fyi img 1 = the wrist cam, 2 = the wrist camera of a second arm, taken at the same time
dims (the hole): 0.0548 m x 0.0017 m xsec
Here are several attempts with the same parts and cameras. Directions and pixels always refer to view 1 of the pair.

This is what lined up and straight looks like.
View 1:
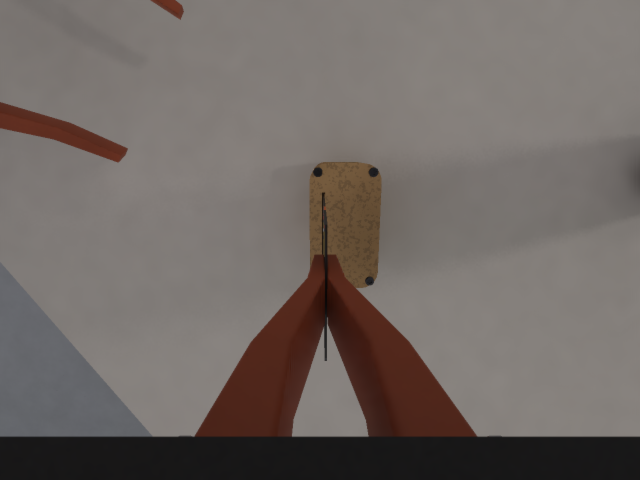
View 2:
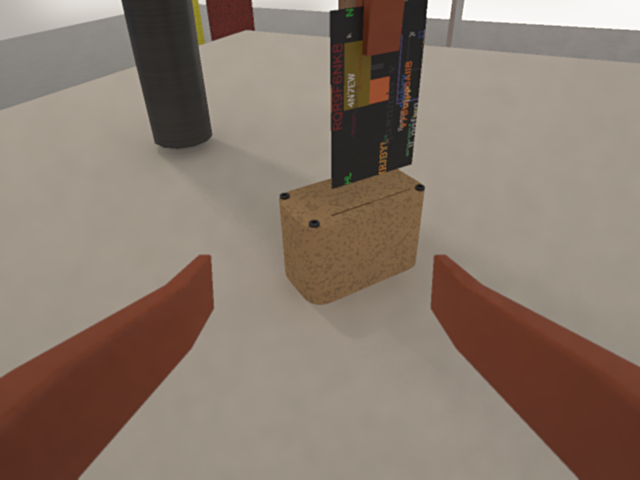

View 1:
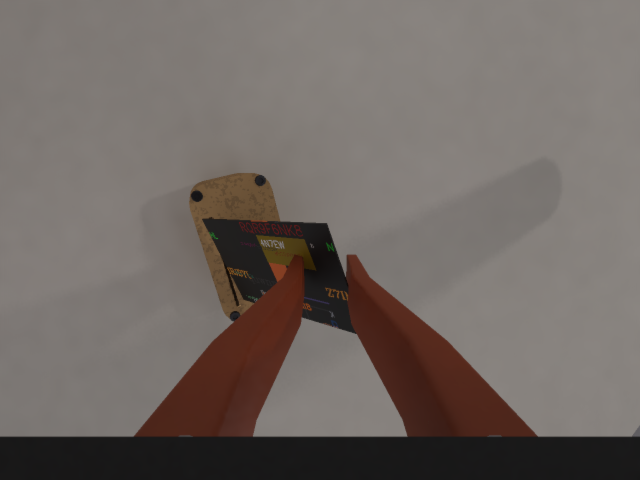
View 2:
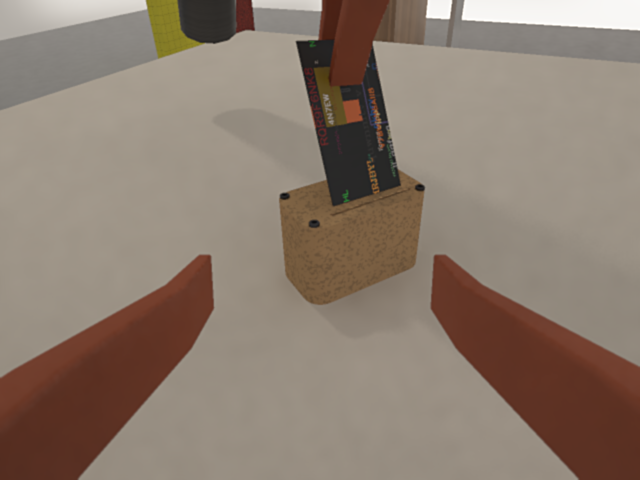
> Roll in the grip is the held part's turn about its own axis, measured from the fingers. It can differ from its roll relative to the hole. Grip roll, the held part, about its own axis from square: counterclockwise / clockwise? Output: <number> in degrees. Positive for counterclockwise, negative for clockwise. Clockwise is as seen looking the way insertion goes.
27

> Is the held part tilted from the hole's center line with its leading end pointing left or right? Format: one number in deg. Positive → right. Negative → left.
-28

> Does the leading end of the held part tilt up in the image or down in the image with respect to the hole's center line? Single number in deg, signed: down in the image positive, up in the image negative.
4

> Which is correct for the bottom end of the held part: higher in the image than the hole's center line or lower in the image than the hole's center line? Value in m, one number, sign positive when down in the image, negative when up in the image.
-0.002
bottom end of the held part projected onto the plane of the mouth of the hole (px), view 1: (223, 259)
